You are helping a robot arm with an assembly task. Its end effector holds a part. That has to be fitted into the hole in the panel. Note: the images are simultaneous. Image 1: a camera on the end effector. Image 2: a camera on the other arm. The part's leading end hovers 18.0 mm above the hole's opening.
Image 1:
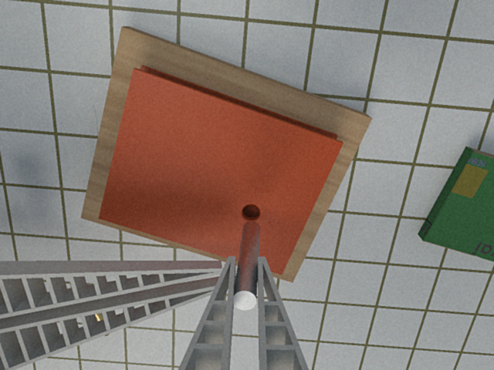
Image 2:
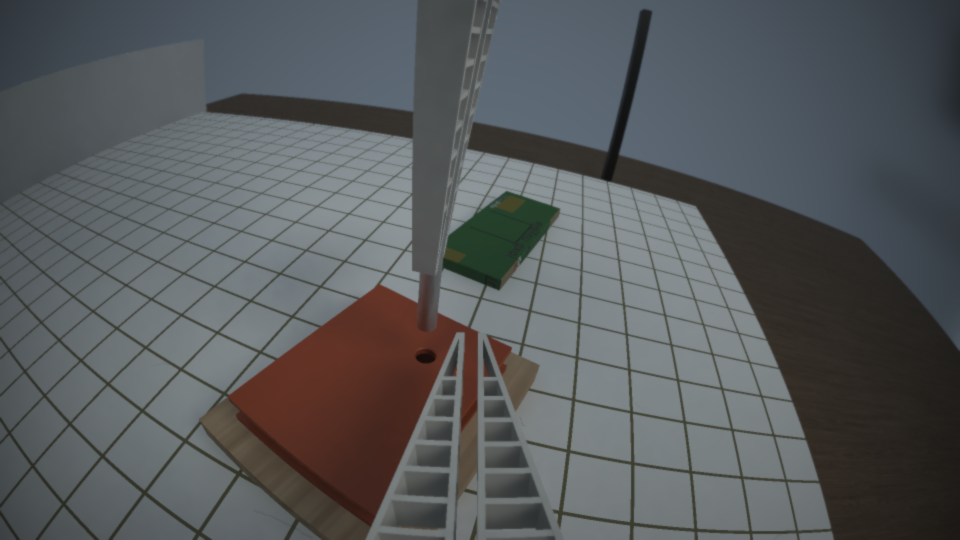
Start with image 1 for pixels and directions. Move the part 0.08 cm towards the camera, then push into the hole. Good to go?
Not yet. That move goes the wrong way. Swing the part's tail end 3° right, pivoting on its tip. Shift the part 0.08 cm away from the camera. Then guide it straight in.
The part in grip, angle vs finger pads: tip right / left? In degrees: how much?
Right, 3°
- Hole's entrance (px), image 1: [251, 212]
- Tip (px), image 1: [251, 228]
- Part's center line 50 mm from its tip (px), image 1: [244, 296]
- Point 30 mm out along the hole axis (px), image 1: [250, 243]
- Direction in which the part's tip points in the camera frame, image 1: [0.06, -0.38, 0.92]
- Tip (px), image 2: [426, 325]
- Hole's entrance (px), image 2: [425, 355]
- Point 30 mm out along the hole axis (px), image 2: [430, 304]
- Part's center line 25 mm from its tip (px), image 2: [430, 278]
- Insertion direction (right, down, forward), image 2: [-0.13, 0.84, 0.53]
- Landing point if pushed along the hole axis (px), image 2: [424, 354]
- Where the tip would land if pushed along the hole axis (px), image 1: [251, 211]
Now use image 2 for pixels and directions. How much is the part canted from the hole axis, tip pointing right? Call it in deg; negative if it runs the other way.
1
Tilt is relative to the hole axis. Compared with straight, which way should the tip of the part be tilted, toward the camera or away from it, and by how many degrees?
Toward the camera, 2°
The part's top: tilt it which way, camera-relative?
Away from the camera.
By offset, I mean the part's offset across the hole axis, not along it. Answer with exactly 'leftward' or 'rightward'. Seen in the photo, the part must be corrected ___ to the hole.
rightward
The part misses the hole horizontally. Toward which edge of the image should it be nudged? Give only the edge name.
right
